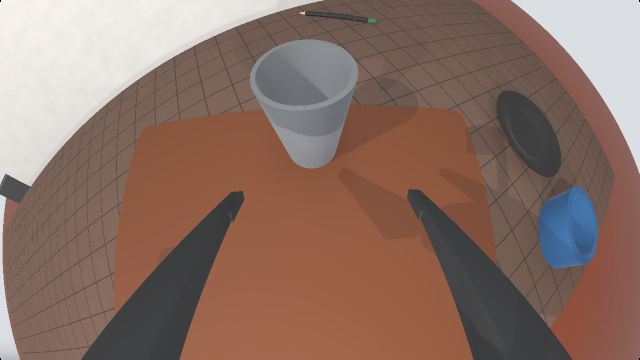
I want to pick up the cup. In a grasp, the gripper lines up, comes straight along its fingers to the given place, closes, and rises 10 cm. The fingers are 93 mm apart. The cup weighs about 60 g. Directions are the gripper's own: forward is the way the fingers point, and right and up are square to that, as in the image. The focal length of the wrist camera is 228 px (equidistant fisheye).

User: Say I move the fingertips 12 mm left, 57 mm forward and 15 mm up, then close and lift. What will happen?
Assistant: It slips out as the fingers close.

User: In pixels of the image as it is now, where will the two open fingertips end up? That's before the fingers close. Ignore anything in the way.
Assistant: (248, 138) and (371, 135)

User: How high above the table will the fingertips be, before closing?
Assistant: 53 mm

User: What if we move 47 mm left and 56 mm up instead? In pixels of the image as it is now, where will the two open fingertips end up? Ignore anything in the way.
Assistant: (154, 107) and (323, 88)

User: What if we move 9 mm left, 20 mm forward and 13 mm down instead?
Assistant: (243, 195) and (381, 194)

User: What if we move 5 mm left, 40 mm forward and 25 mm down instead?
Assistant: (259, 193) and (380, 192)

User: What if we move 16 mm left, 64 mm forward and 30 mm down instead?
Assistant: (254, 184) and (361, 183)
